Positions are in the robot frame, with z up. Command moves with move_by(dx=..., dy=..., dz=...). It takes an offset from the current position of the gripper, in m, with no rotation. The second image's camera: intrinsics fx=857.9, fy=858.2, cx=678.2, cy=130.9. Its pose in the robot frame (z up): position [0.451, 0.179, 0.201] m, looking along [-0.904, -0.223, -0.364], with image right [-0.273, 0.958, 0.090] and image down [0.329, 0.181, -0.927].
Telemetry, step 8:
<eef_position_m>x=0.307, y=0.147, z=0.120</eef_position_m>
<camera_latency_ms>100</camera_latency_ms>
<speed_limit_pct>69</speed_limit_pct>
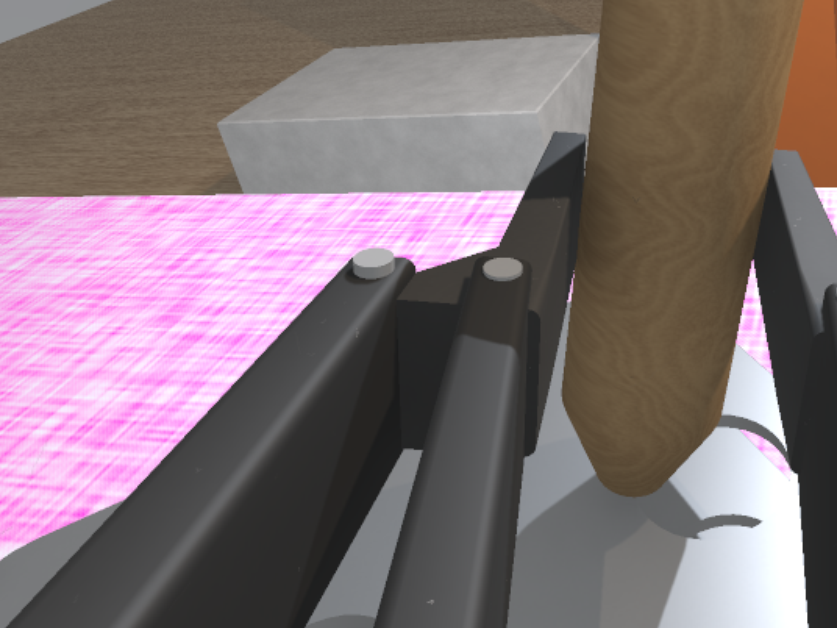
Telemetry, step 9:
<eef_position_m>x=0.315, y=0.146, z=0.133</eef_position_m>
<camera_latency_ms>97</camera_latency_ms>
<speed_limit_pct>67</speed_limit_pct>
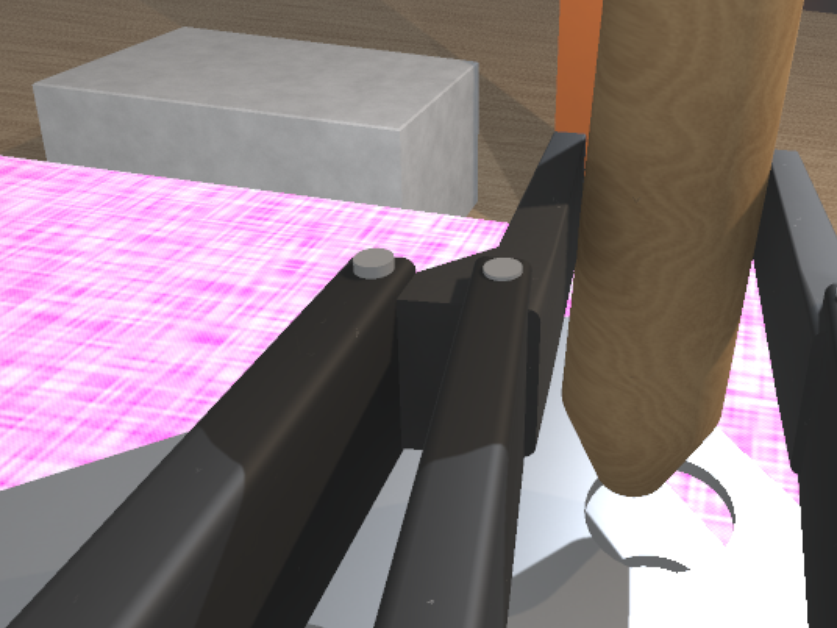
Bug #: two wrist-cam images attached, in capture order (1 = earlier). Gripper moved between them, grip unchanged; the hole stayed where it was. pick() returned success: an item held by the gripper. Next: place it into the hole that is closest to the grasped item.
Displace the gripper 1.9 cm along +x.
move_by(dx=0.019, dy=0.000, dz=0.000)

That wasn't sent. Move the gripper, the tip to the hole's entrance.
move_by(dx=-0.005, dy=0.006, dz=-0.013)

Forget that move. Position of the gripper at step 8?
x=0.307, y=0.147, z=0.120
